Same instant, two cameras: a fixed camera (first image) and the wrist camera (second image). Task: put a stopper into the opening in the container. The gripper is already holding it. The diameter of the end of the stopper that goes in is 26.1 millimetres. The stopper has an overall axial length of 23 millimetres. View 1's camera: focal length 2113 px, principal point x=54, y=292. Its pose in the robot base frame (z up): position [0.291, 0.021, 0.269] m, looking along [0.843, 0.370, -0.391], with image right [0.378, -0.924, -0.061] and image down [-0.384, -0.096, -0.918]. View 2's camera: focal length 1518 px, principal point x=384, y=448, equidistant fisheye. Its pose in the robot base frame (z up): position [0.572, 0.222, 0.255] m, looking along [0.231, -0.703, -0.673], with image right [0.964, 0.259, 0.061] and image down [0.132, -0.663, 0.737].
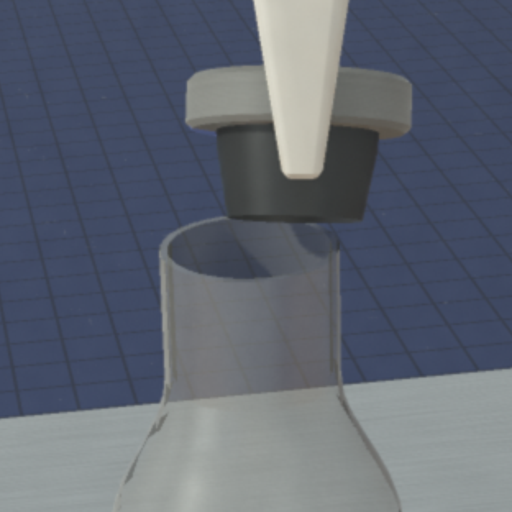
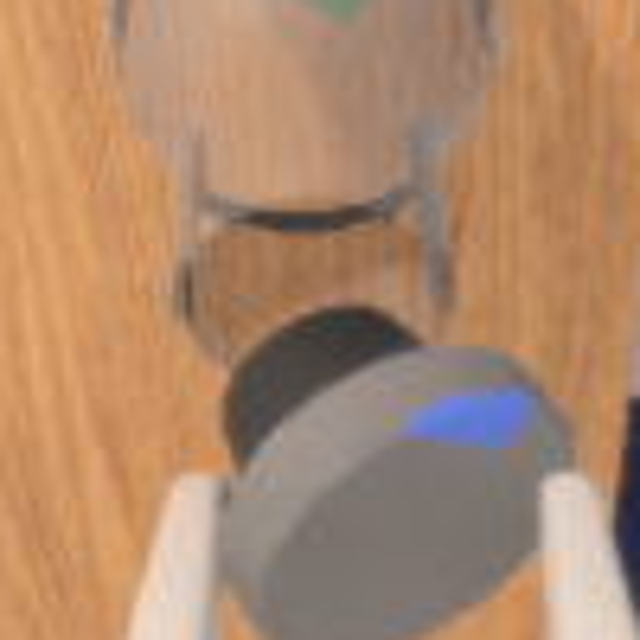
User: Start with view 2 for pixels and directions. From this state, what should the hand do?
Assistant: Swing the stopper's back end 25° left and 2° to the near side, pivoting on its leading end. Shift the stopper 7.5 mm to the near side. Then guide it straight in.
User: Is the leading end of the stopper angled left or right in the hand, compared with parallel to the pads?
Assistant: left
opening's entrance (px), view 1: x=249, y=246
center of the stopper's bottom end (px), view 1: x=294, y=219
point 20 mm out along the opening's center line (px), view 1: x=246, y=131
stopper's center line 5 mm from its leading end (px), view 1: x=295, y=188
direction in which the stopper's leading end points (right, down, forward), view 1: [-0.03, 1.00, -0.02]
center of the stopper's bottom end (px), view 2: x=316, y=386
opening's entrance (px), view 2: x=312, y=302
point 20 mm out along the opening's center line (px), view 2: x=318, y=444
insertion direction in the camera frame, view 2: [-0.06, -0.74, 0.67]
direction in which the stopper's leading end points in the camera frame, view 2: [-0.47, -0.68, 0.57]
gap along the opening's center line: 4.8 mm
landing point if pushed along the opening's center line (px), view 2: x=314, y=354
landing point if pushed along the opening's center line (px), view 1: x=295, y=246
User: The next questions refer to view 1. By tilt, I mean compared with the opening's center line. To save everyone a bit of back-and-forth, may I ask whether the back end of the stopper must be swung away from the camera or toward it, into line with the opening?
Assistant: Toward
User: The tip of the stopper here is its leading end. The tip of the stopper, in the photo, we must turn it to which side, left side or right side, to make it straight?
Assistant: right
